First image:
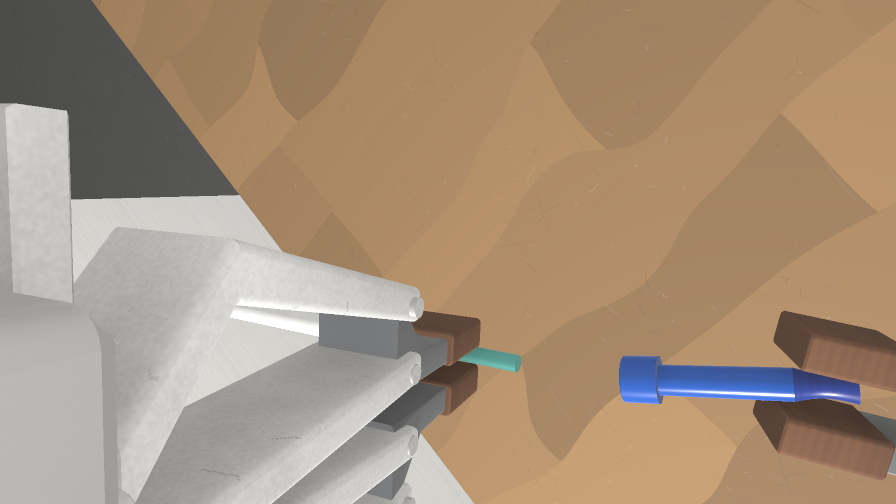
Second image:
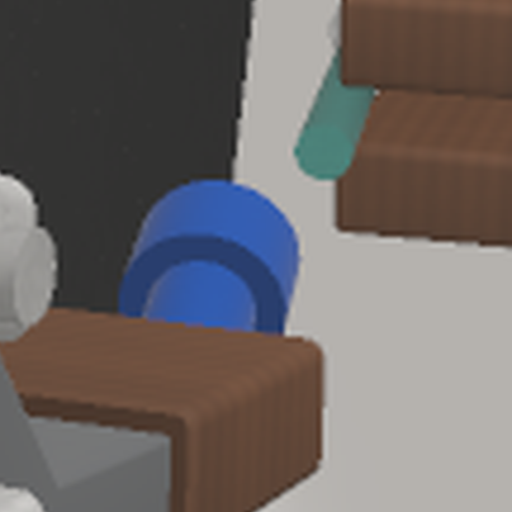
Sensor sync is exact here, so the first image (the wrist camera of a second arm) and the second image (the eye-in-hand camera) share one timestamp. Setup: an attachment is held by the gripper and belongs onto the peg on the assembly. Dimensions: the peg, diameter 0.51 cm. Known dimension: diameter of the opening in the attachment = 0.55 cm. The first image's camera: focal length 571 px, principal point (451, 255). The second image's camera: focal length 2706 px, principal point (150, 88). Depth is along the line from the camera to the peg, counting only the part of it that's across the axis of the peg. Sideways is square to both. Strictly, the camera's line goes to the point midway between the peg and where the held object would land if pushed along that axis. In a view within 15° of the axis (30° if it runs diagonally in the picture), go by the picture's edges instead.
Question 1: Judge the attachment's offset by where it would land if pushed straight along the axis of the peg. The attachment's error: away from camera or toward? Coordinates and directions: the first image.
Away from the camera.
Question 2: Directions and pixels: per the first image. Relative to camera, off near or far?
Far
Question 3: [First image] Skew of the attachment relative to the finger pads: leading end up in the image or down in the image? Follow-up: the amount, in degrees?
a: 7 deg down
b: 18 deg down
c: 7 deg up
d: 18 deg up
b
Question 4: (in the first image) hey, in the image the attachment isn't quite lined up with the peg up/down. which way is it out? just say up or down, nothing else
up
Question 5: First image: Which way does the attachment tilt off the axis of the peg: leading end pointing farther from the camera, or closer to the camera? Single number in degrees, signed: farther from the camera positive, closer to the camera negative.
3
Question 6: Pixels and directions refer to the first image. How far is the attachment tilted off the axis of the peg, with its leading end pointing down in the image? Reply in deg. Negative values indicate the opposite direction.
9
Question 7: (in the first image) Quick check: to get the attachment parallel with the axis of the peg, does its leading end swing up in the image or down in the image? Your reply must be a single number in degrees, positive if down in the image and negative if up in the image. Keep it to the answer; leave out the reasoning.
-9
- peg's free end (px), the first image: (518, 363)
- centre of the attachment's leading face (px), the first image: (624, 378)
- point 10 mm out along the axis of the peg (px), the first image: (551, 370)
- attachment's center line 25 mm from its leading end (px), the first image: (724, 382)
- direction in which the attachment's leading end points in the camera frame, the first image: [-0.87, 0.07, 0.49]
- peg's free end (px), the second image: (323, 152)
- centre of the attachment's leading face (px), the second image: (219, 251)
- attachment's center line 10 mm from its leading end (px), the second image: (200, 313)
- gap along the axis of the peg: 29.2 mm
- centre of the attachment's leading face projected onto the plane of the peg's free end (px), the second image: (266, 150)
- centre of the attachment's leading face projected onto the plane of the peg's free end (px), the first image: (524, 359)
